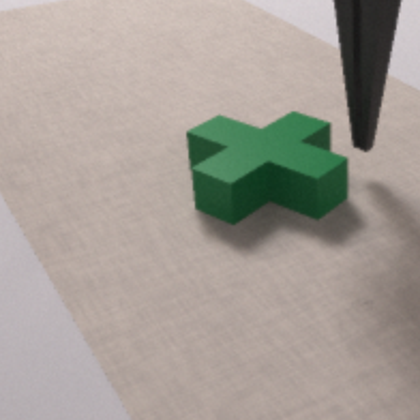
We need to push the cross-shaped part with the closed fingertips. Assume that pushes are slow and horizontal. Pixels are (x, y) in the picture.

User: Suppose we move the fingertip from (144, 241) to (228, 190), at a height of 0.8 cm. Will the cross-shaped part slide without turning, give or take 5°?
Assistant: Yes.
